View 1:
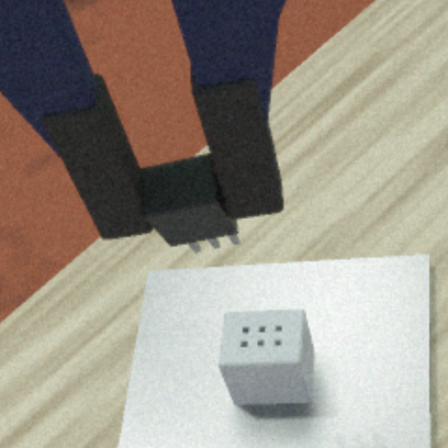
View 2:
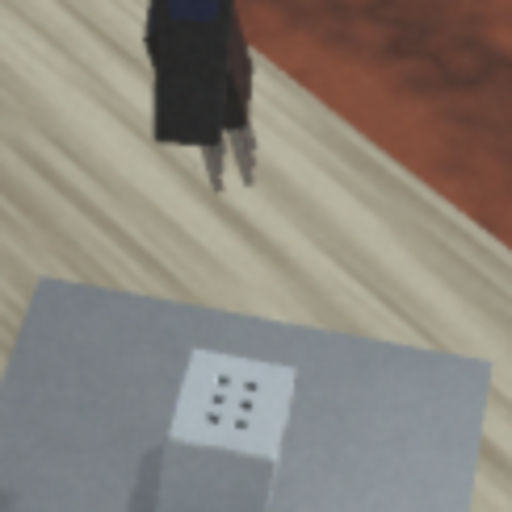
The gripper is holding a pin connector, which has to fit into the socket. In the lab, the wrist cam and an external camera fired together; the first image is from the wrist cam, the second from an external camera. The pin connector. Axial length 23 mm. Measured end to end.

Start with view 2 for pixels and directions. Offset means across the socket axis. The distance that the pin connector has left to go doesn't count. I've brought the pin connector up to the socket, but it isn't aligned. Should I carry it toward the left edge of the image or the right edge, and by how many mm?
The right edge, 3.6 mm
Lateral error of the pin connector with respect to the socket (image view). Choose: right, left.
Left
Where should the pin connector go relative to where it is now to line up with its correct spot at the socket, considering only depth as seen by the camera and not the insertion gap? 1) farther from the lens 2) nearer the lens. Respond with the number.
2
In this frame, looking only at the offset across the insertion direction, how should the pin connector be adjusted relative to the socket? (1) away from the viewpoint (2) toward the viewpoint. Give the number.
2
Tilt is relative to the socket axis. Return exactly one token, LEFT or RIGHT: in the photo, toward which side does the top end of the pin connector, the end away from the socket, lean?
LEFT
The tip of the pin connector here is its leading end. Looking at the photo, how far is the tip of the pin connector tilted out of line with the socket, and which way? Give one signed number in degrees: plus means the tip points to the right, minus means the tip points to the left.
21.0°
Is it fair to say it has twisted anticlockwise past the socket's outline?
Yes
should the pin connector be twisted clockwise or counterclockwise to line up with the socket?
clockwise
